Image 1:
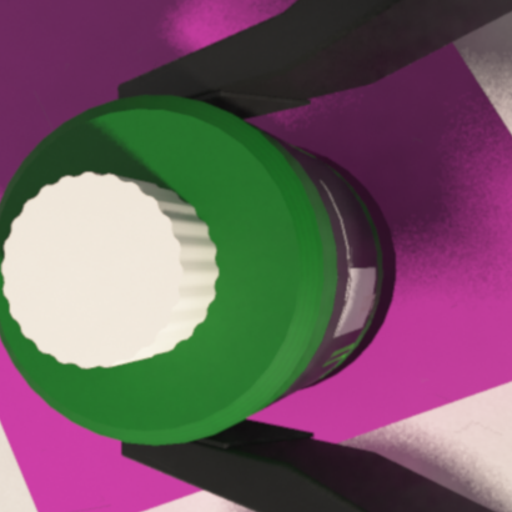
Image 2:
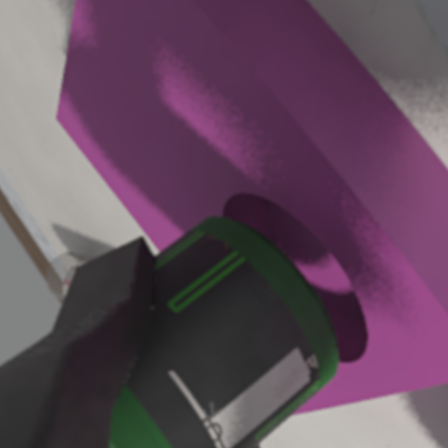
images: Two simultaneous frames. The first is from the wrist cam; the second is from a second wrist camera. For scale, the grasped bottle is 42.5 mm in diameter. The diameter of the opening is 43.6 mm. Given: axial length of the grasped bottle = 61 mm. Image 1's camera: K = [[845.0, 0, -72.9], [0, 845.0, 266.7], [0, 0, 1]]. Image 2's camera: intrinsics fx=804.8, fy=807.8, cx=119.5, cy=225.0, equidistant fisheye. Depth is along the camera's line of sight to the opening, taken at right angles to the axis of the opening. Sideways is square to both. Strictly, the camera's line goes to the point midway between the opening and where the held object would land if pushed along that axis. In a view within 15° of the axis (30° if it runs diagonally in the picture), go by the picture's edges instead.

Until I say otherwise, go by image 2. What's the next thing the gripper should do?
It's lined up and straight, so guide it straight in.
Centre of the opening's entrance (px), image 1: x=253, y=268
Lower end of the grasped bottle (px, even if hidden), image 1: x=241, y=269
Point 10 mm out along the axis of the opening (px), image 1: x=236, y=268
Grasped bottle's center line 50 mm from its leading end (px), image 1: x=125, y=270
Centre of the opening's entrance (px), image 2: x=291, y=280
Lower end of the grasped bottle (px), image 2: x=271, y=296
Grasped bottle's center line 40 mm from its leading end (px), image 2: x=120, y=416
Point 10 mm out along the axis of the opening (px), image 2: x=257, y=309
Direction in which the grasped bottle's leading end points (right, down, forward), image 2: [0.78, -0.55, 0.29]
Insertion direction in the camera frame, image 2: [0.78, -0.55, 0.28]
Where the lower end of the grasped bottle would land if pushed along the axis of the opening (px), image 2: x=290, y=280
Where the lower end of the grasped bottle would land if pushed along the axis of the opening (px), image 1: x=250, y=268
